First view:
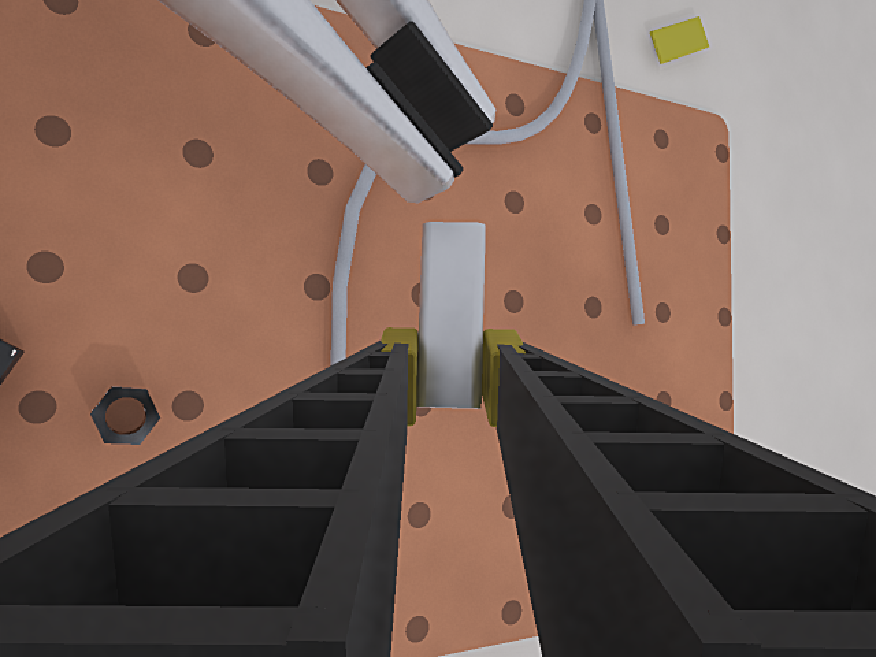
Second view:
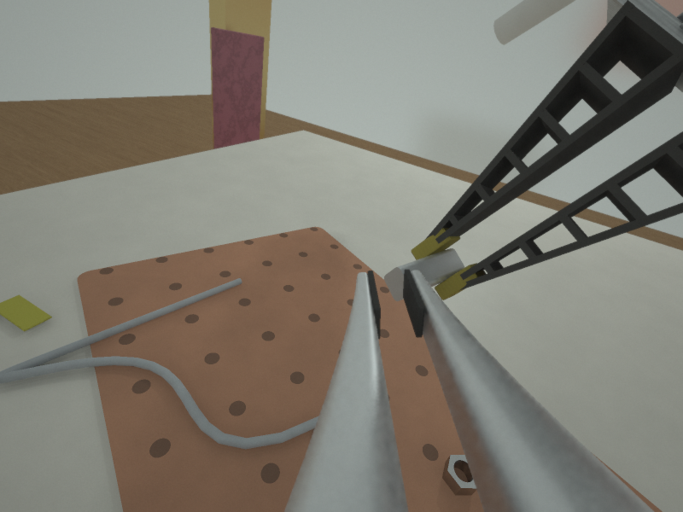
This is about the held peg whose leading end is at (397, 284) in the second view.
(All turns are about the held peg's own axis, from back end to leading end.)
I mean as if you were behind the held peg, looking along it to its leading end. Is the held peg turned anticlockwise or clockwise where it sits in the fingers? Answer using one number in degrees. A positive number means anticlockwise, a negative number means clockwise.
+5
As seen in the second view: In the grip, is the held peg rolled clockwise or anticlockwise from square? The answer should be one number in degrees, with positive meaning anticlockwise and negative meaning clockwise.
-5
